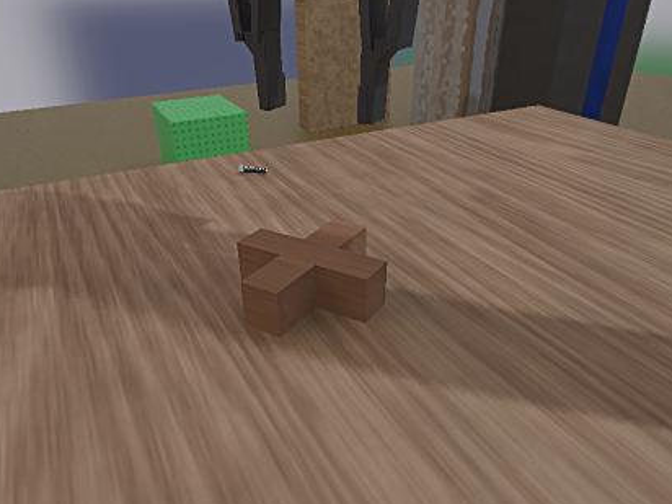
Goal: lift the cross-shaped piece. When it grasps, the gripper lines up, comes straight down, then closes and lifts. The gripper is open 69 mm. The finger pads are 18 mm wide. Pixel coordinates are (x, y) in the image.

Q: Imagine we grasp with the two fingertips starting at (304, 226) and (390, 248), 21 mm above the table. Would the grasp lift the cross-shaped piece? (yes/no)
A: yes
